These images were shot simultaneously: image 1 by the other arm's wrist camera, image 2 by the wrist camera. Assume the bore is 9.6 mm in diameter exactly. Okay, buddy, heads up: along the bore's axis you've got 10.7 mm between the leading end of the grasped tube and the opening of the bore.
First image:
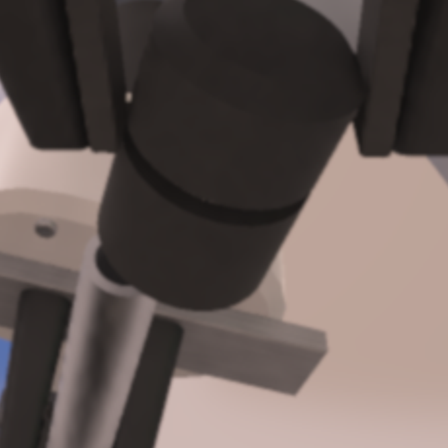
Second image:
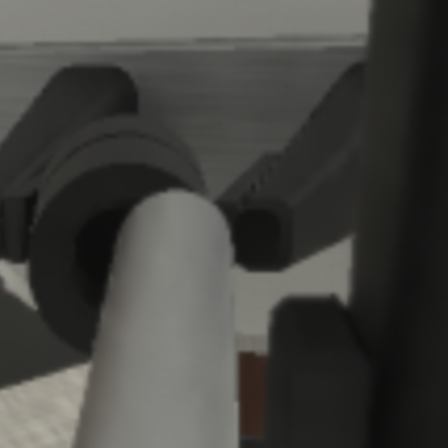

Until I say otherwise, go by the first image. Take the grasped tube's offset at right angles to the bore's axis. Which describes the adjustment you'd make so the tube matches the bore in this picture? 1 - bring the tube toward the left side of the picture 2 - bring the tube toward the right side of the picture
2
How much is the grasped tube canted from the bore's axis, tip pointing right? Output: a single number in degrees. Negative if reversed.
-3
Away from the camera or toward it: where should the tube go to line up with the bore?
Toward it
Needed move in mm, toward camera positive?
2.9 mm
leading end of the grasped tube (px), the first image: (125, 260)
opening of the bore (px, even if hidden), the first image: (184, 232)
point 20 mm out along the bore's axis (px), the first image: (138, 344)
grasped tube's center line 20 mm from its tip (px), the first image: (100, 358)
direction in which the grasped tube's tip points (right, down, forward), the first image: [0.18, -0.79, -0.58]
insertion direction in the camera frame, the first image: [0.24, -0.78, -0.58]
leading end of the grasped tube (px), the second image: (173, 251)
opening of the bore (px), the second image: (122, 265)
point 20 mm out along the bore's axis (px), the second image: (123, 334)
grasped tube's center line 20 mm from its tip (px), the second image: (166, 326)
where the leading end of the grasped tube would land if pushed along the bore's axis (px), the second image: (169, 219)
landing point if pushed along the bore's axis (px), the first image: (147, 194)
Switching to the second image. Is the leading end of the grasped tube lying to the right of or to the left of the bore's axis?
right
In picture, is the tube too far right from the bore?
Yes
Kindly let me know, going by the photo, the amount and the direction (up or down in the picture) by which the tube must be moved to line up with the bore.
Down, 4.0 mm
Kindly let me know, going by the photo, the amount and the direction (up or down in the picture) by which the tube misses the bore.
Up, 4.0 mm
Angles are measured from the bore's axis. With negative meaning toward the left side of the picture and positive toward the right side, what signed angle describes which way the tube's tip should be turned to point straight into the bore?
-3°
